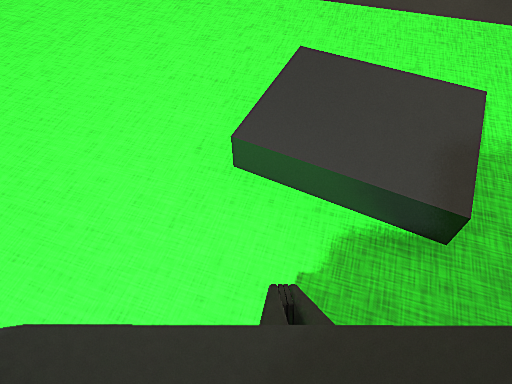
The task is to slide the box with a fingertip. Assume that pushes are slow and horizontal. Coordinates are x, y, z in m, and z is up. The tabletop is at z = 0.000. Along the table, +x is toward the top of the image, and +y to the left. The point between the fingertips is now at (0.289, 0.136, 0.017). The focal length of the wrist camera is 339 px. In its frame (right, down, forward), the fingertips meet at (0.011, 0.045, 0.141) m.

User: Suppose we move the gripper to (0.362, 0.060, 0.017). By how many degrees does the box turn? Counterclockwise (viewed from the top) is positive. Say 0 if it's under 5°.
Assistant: 21
